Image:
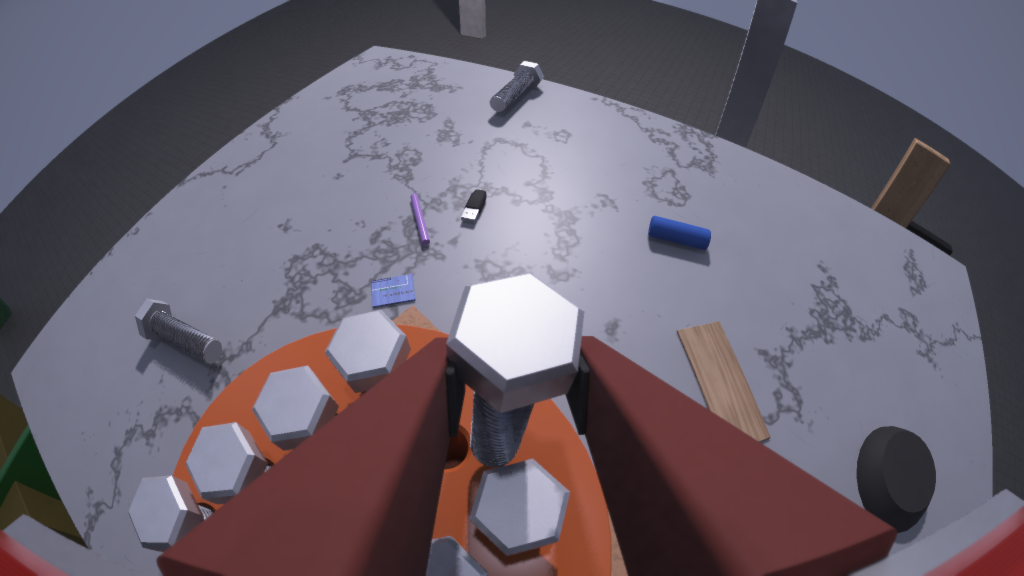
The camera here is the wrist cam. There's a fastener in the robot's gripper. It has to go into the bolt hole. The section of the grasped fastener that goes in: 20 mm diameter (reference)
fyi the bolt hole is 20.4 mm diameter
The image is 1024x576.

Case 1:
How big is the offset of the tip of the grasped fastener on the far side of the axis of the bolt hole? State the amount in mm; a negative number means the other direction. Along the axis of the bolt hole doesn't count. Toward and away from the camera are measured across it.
-9.1
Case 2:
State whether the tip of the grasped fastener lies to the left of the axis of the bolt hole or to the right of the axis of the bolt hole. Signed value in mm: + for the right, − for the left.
20.2
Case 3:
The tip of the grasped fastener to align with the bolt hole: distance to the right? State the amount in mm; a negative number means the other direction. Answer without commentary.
-20.2
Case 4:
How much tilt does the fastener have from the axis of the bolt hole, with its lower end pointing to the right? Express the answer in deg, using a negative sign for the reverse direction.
-6
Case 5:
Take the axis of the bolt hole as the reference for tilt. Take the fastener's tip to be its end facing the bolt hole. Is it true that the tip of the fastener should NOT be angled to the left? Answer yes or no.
yes
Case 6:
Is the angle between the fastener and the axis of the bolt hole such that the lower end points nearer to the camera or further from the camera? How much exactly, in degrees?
nearer, 1°
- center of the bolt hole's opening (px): [445, 446]
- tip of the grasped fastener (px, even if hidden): [494, 445]
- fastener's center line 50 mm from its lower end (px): [504, 394]
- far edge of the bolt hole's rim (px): [439, 425]
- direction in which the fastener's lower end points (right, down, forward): [-0.10, 0.63, 0.77]
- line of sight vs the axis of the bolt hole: 18°
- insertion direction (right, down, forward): [-0.01, 0.60, 0.80]
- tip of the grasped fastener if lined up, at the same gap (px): [441, 438]
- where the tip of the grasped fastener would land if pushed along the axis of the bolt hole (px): [494, 453]
